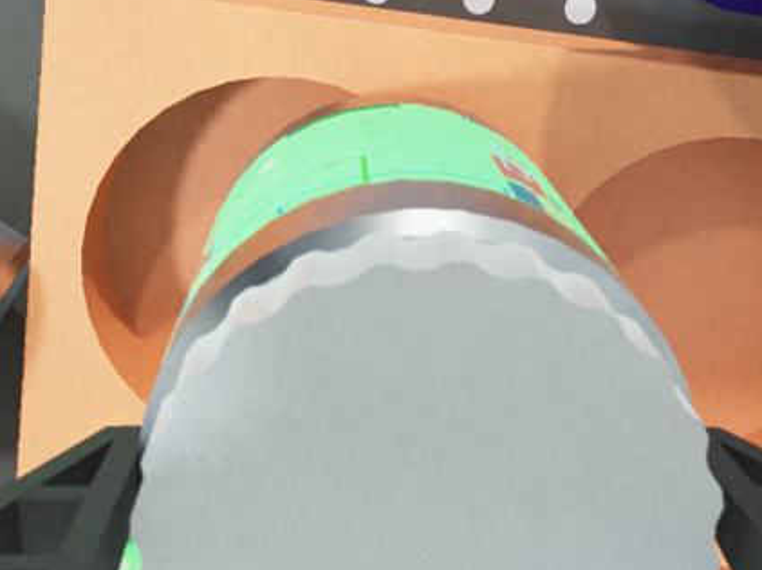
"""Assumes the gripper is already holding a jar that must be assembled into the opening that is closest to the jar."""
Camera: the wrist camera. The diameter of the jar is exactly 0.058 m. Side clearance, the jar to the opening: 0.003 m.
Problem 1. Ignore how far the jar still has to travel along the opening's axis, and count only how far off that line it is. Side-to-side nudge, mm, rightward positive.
-18.1 mm
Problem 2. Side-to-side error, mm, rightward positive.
18.1 mm
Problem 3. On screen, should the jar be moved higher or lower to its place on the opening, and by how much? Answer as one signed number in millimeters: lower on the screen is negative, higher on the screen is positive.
-0.8 mm
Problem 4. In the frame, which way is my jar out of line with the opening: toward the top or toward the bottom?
top
